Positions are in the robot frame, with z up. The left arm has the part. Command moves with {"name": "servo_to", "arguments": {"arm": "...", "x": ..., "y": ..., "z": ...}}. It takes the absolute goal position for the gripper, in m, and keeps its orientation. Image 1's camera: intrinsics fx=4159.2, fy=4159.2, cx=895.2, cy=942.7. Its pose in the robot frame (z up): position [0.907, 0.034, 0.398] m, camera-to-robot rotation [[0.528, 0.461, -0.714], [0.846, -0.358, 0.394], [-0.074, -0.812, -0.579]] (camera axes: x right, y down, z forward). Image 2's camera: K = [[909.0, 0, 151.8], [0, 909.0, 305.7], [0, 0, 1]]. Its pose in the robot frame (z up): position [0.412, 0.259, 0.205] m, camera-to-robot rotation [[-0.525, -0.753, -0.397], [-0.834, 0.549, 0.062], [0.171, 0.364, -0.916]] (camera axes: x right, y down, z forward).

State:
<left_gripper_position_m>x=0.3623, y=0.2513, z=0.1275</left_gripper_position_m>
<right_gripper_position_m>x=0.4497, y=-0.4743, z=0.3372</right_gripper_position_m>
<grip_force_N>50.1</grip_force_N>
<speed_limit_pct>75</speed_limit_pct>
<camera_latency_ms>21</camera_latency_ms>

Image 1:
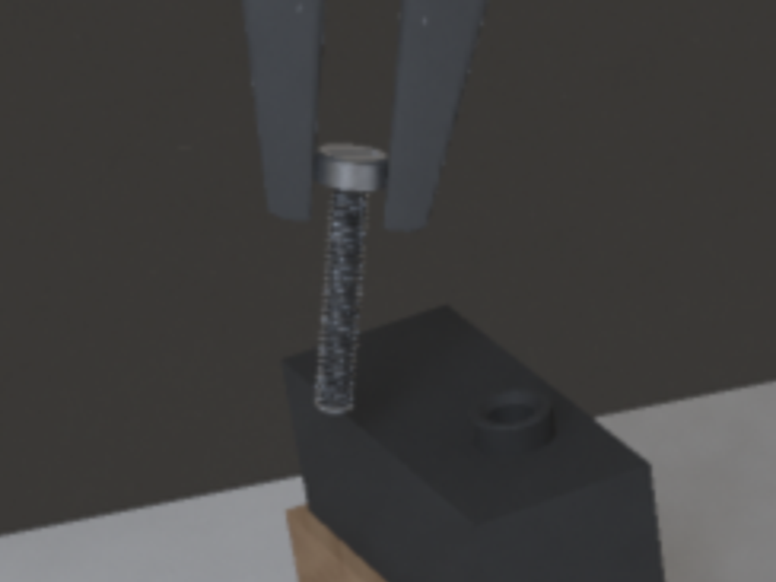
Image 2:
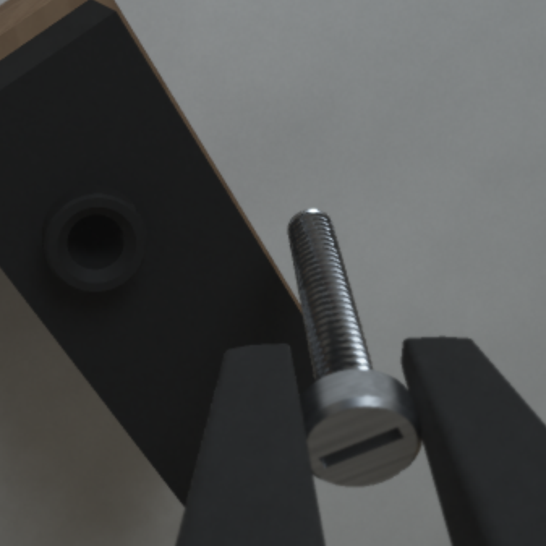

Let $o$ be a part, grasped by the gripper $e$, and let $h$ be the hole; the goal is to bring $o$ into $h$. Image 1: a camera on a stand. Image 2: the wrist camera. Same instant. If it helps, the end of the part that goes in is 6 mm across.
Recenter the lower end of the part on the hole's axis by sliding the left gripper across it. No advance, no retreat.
{"name": "servo_to", "arguments": {"arm": "left", "x": 0.3752, "y": 0.2751, "z": 0.1275}}
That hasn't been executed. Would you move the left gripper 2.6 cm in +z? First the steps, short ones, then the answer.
Now at x=0.3623, y=0.2513, z=0.1275
Move by x=0.0000, y=0.0000, z=0.0260
x: 0.3623 + 0.0000 = 0.3623
y: 0.2513 + 0.0000 = 0.2513
z: 0.1275 + 0.0260 = 0.1535
Answer: {"name": "servo_to", "arguments": {"arm": "left", "x": 0.3623, "y": 0.2513, "z": 0.1535}}
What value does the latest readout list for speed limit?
75%
